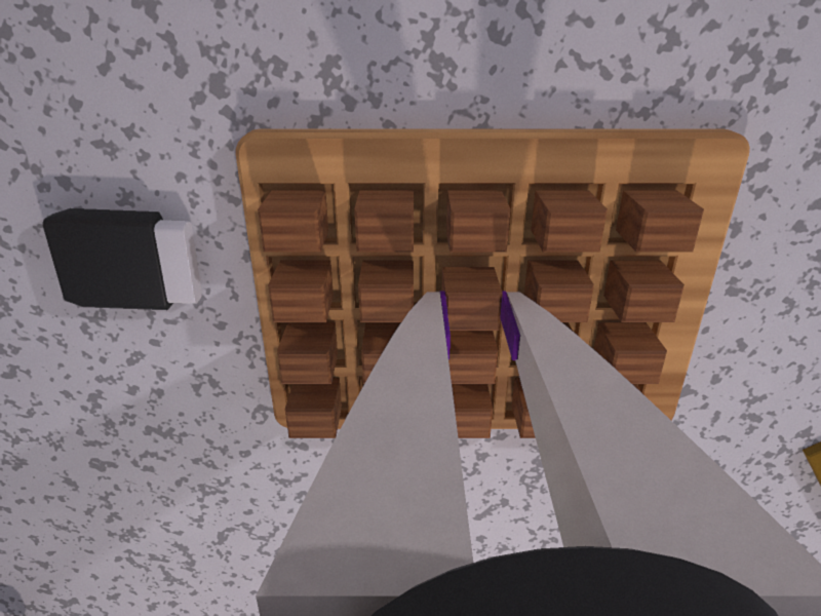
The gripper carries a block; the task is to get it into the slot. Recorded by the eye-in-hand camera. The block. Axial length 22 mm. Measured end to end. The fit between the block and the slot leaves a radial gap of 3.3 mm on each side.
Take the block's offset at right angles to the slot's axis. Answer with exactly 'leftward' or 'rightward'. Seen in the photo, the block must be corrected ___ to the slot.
rightward
